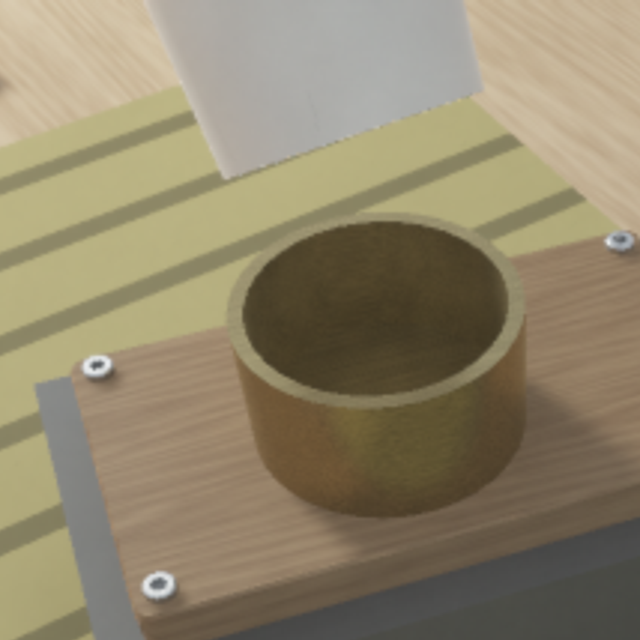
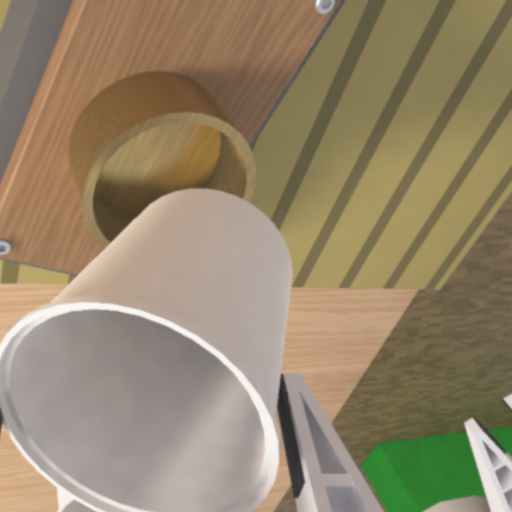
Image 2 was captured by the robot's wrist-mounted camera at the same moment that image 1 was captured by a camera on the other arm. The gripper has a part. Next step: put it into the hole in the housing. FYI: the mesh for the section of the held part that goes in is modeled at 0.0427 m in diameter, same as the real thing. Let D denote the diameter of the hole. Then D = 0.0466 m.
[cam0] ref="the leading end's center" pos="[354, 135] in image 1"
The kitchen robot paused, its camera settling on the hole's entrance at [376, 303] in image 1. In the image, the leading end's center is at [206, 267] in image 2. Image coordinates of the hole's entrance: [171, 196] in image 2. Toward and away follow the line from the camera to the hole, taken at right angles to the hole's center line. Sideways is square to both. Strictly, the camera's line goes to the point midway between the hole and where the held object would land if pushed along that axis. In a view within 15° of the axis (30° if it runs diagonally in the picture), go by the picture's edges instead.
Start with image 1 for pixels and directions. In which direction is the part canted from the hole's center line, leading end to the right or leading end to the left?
Right
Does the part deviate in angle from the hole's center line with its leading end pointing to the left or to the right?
Right
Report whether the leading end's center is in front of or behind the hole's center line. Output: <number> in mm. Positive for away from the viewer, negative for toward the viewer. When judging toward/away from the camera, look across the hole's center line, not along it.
-0.1
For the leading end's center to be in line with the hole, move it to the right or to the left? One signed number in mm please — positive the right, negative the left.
+0.1
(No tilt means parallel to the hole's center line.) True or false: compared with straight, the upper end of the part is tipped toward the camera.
False
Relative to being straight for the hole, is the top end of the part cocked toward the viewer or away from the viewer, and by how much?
Away from the viewer, 32°
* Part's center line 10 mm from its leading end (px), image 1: [331, 66]
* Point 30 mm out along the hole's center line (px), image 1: [356, 147]
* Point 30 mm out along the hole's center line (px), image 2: [203, 261]
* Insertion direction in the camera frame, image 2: [-0.25, -0.66, 0.71]
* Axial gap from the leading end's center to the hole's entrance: 32.2 mm
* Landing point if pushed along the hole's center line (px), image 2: [171, 196]
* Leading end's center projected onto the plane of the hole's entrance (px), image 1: [375, 304]
